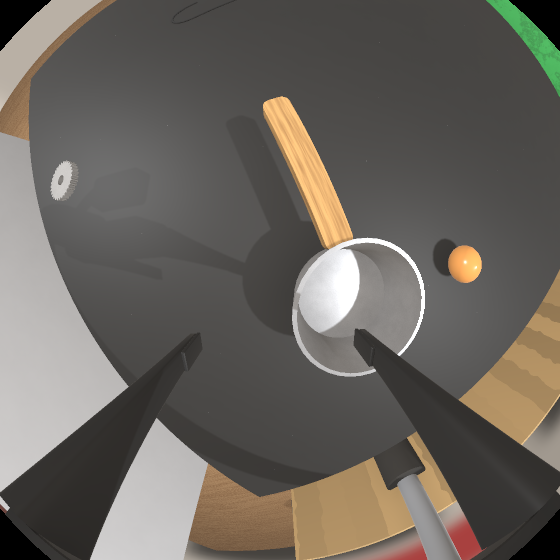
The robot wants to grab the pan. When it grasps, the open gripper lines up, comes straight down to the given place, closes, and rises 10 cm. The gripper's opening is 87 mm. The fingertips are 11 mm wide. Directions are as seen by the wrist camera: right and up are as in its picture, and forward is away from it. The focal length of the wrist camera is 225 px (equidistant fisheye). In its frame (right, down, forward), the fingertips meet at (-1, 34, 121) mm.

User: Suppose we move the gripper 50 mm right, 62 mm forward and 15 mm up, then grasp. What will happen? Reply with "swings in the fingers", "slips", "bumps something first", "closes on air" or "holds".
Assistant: holds

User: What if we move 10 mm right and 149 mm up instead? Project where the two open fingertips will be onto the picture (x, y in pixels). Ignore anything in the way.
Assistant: (228, 111) and (354, 113)

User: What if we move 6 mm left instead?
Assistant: (192, 340) and (344, 337)
